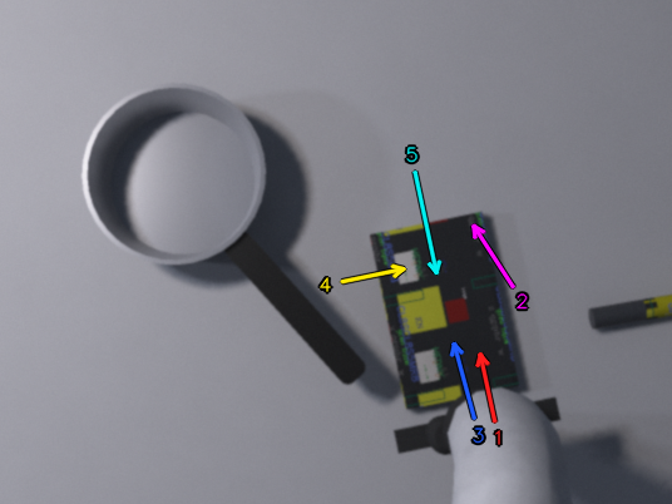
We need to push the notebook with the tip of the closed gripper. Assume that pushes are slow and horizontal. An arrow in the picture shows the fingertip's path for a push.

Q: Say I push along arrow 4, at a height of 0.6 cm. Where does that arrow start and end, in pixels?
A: From (342, 281) to (403, 269)

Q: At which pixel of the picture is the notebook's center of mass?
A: (443, 310)

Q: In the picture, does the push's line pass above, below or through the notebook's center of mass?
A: Above it

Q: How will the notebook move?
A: It slides, and turns clockwise by about 15° (seen from above).
